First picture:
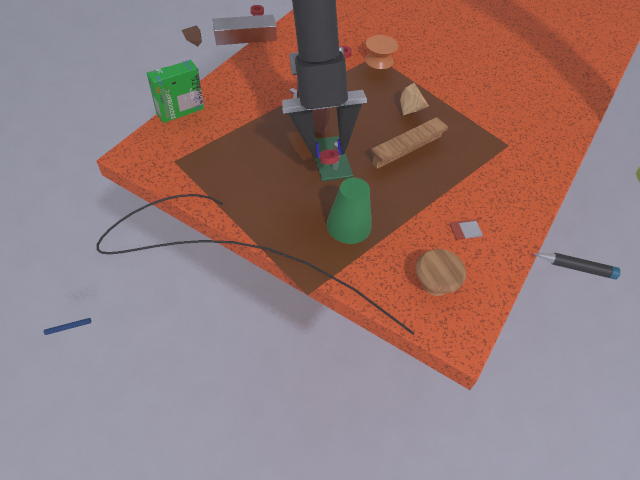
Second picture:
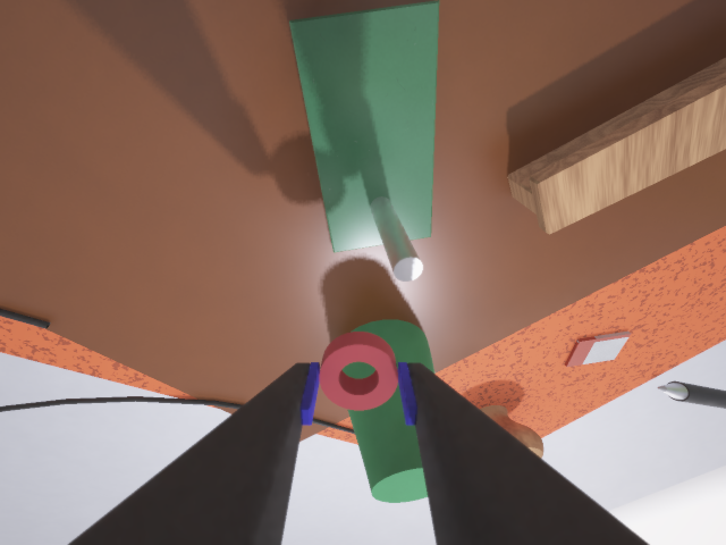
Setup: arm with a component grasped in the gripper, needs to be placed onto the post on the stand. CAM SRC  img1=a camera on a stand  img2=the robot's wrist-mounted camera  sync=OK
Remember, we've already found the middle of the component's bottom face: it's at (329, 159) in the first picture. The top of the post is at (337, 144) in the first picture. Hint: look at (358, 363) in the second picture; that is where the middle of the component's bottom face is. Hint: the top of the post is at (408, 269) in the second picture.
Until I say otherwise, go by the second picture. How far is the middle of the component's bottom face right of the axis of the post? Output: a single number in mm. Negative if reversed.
-19.6

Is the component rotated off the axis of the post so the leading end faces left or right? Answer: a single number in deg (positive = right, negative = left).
3

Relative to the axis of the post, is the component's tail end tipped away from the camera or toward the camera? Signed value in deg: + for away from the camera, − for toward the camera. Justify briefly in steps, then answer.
If it were straight, the component would be seen about 53° from end-on
It's seen about 36° from end-on
Its tail end leans 53 - 36 = 17° toward the camera, so its leading end points away from the camera
=> -17

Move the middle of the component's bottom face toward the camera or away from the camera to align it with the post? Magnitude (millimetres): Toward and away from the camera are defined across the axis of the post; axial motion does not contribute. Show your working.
The second picture: leading end at (358, 363), post at (408, 269)
The first picture: leading end at (329, 159), post at (337, 144)
Let g be the gap along the axis, d the offset away from the second picture's camera, and s the offset to the right in the second picture
s ≈ -19.6 mm
In the second picture it looks 19.8 mm out along the axis: 0.63 g + 0.76 d + 0.15 s = 19.8
In the first picture it looks -18.0 mm out along the axis: 0.73 g - 0.62 d + 0.29 s = -18.0
Solving: g = 5.0 mm, d = 25.8 mm
=> Toward, 25.8 mm

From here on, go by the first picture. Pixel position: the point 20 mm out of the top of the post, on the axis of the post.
(339, 131)

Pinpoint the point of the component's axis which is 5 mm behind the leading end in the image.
(329, 155)

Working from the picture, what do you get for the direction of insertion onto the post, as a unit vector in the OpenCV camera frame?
[-0.06, 0.59, 0.80]

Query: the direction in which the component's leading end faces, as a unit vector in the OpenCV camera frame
[0.10, 0.79, 0.60]

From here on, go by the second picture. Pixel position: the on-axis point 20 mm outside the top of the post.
(432, 326)

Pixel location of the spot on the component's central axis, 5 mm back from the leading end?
(358, 373)

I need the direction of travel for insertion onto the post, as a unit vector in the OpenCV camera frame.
[-0.12, -0.58, 0.80]

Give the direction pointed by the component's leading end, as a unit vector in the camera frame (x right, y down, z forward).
[0.00, -0.33, 0.94]

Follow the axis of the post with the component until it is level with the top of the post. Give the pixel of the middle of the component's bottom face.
(356, 350)

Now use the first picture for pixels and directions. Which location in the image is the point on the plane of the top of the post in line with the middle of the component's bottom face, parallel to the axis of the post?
(329, 162)

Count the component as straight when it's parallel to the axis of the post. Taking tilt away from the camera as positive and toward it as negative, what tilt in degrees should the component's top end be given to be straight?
-15°

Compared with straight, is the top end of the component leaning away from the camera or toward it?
Away
